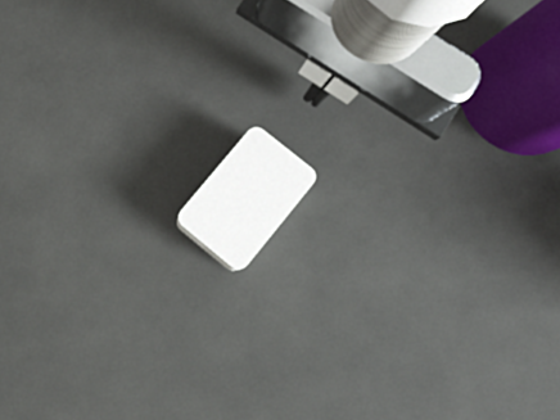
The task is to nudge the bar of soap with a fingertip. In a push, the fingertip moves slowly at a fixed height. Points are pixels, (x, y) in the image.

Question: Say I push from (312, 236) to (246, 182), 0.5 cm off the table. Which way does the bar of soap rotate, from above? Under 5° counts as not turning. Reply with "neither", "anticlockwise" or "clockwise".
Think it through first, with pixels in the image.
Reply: In the image, it goes mostly left.
The center of mass is at (244, 200).
The push's line passes above the center of mass.
Pushing left, above the center of mass, turns it counterclockwise.
Answer: anticlockwise
